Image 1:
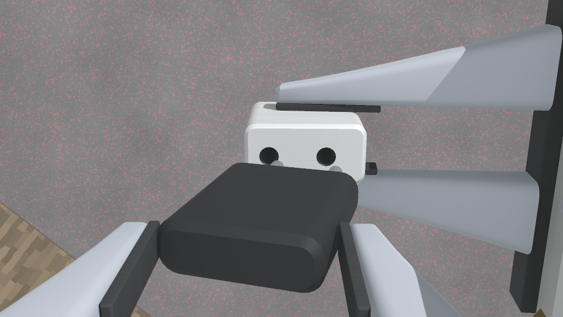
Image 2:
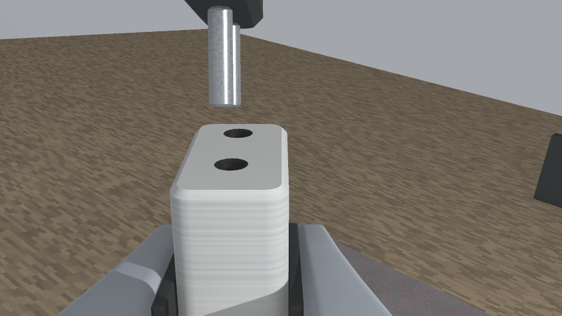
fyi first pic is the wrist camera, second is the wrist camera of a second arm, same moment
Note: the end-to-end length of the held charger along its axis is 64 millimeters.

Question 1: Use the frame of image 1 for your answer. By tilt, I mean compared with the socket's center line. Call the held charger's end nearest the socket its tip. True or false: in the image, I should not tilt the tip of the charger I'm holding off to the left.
False
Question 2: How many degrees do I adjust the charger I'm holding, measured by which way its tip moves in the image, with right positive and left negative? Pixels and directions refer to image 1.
-16°
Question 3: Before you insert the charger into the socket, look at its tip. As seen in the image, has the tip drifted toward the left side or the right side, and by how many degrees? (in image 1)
The right side, 16 degrees
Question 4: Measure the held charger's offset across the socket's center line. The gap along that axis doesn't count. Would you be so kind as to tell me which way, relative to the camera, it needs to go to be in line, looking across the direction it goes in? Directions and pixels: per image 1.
Toward the camera
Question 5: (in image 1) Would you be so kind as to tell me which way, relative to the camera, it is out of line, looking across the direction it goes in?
Away from the camera
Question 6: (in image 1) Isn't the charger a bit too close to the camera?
No
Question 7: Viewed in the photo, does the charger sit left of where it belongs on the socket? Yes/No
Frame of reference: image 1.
No
